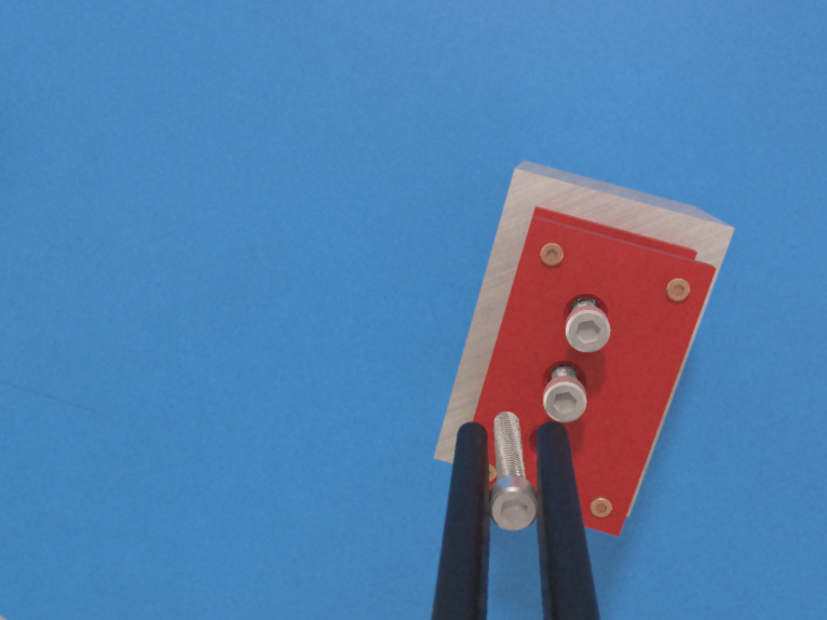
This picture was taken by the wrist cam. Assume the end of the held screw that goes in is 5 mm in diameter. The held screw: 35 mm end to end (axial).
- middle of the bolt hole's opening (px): (544, 444)
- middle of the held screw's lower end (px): (506, 422)
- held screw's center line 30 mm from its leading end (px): (512, 495)
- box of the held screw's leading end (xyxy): [493, 411, 518, 433]
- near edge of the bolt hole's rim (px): (545, 429)
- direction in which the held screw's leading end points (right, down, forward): [0.06, -0.31, 0.95]
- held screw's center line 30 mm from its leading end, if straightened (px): (495, 485)
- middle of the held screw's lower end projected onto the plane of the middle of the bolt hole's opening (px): (507, 414)
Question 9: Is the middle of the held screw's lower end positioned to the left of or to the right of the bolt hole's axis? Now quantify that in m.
left, 0.008 m
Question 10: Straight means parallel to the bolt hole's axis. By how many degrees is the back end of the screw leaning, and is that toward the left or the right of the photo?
5.5°, toward the right.
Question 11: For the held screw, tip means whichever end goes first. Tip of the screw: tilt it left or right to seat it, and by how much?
Right by 5.5°
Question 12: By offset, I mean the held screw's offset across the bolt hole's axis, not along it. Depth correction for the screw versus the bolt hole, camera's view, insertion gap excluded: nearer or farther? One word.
farther
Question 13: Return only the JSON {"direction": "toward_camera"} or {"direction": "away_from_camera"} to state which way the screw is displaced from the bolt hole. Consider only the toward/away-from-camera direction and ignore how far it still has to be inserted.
{"direction": "toward_camera"}
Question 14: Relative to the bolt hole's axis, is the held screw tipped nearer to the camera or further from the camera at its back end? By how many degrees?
further, 2.9 deg
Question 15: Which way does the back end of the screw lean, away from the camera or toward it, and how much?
Away from the camera, 2.9 degrees.
